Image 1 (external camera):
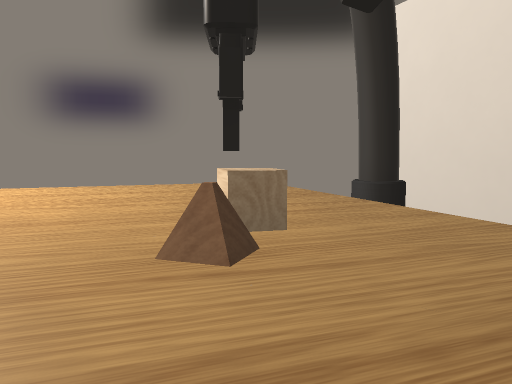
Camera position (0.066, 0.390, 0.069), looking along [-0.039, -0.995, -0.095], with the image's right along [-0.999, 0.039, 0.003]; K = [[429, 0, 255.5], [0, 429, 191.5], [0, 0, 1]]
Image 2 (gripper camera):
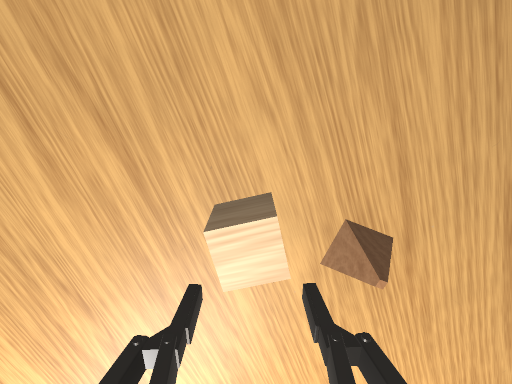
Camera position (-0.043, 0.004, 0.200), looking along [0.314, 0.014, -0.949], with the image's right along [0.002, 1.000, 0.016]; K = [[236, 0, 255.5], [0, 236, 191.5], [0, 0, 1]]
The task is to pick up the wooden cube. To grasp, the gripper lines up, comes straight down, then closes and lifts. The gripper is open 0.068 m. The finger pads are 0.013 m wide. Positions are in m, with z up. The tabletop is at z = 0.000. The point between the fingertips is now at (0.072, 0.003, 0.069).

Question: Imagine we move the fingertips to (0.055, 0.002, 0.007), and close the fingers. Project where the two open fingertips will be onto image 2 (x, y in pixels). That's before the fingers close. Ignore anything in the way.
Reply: (213, 227) and (288, 227)

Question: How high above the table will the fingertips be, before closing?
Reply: 0.007 m

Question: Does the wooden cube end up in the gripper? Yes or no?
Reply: Yes

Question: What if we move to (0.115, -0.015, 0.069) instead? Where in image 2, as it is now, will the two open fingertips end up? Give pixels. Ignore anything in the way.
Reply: (181, 339) and (274, 338)

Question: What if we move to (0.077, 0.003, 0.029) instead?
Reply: (212, 262) and (291, 262)

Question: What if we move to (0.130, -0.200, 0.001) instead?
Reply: (19, 293) and (87, 292)

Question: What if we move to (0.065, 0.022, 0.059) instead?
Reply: (230, 273) and (326, 272)
